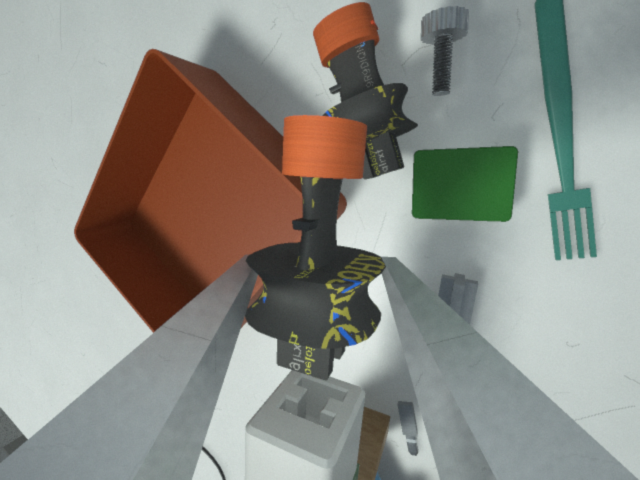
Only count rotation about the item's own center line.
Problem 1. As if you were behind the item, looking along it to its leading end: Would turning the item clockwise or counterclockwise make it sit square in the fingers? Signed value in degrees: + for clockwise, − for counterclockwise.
-21.6

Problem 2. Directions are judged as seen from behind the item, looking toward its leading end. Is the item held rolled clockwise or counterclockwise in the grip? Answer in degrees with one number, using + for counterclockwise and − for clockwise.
-21.6
